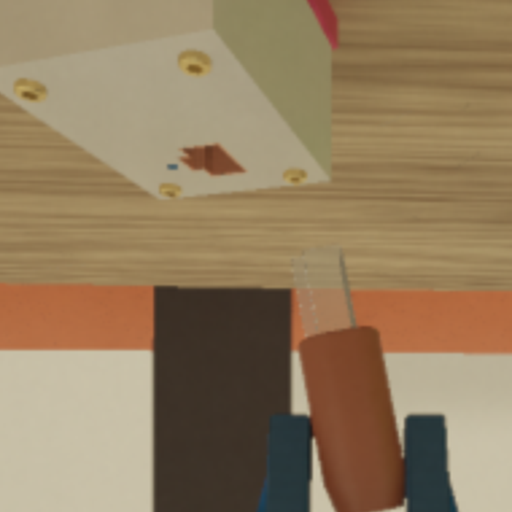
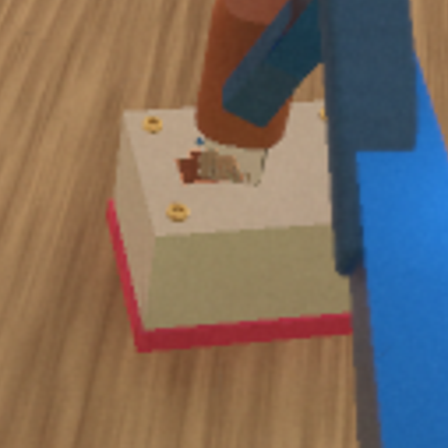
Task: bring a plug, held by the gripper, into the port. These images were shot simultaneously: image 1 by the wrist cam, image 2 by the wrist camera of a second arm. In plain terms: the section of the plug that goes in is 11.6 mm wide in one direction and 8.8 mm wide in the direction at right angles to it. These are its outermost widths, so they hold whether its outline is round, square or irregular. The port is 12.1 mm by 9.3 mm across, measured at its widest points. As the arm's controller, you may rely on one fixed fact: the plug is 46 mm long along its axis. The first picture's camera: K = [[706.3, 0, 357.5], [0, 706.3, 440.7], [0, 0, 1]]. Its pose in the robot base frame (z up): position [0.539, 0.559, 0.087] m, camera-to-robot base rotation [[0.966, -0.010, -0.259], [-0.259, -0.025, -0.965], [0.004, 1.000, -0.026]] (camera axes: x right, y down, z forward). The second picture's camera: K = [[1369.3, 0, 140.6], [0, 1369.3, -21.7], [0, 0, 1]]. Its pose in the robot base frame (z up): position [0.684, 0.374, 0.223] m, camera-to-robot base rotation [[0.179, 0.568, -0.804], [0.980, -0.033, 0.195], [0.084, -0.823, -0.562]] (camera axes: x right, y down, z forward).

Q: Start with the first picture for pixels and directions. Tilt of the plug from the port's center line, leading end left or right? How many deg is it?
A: left, 10 deg

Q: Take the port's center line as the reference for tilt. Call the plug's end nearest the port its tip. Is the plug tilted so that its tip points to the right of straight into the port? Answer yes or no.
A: no

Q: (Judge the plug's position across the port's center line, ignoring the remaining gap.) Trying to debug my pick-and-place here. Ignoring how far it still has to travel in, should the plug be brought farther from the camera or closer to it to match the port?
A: Farther

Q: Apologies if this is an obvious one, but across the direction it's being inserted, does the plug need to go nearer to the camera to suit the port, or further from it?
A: further

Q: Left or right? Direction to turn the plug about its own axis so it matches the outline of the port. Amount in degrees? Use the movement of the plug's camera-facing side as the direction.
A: left, 18 deg
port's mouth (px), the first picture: (214, 160)
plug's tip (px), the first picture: (321, 256)
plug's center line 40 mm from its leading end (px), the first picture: (363, 477)
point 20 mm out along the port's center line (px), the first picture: (214, 269)
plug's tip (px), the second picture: (229, 168)
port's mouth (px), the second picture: (208, 169)
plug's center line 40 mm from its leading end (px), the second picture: (259, 23)
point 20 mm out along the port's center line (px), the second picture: (219, 94)
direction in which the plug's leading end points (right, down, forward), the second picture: [-0.08, 0.70, 0.70]
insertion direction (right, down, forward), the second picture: [-0.08, 0.82, 0.56]
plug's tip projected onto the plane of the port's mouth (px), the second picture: (218, 239)
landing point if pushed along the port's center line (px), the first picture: (321, 153)
